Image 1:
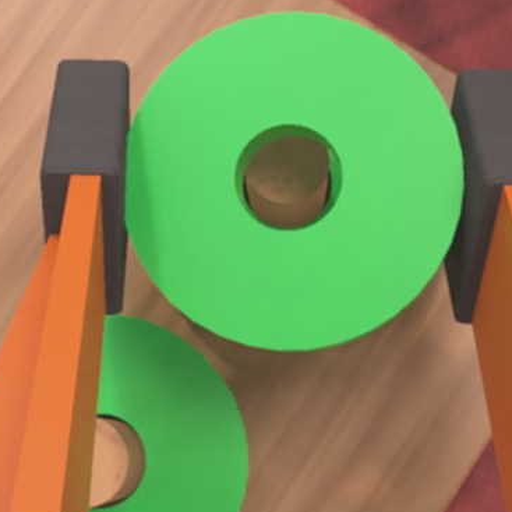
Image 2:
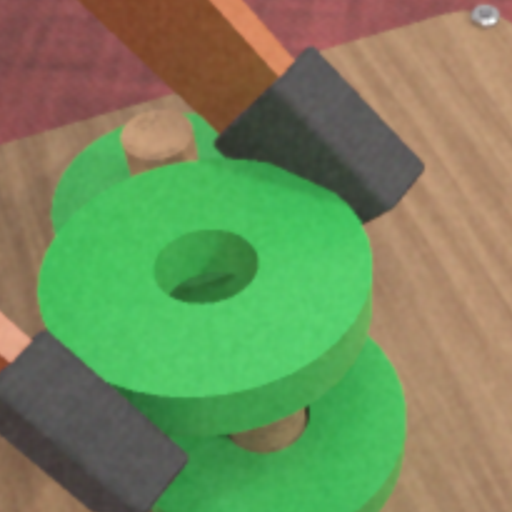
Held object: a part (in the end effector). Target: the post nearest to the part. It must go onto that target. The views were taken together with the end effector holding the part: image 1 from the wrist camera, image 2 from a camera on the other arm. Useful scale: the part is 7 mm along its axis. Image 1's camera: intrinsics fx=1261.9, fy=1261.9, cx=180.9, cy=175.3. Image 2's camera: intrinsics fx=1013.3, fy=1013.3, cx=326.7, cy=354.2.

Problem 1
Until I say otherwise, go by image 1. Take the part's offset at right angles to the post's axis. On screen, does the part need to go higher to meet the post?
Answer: Yes

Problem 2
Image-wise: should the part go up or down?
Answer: Up

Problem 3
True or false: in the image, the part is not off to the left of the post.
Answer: True

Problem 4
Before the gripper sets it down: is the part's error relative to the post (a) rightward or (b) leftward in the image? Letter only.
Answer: a

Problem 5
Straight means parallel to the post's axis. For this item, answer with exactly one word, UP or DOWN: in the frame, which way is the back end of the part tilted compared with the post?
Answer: DOWN

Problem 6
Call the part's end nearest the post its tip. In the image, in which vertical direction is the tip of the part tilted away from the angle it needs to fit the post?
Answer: Up

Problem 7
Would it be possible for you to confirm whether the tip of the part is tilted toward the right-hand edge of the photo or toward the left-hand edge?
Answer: It is tilted toward the right-hand edge.
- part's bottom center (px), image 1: (293, 187)
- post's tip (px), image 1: (286, 161)
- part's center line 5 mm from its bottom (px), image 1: (289, 180)
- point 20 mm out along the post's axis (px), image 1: (286, 121)
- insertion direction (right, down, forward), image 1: [0.08, 0.21, 0.97]
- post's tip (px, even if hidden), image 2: (256, 359)
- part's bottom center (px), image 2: (213, 308)
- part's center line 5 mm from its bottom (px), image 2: (208, 279)
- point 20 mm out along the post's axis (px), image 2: (239, 259)
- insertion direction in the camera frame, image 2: [0.04, 0.57, 0.82]
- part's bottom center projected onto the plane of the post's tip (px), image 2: (221, 346)
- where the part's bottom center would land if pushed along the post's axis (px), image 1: (293, 200)

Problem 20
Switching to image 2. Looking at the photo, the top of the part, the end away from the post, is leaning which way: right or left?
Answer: right

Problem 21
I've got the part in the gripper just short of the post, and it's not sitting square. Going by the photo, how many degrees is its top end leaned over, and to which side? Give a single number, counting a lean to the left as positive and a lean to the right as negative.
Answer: -2°

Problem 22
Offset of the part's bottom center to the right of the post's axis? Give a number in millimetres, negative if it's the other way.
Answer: -4.1

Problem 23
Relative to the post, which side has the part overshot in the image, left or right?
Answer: Left
